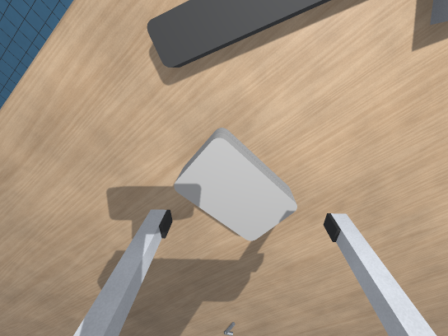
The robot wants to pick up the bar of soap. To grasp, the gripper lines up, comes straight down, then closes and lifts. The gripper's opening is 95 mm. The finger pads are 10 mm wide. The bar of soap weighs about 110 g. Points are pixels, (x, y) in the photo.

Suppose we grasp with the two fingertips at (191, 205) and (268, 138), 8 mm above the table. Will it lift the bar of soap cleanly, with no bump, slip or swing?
Yes
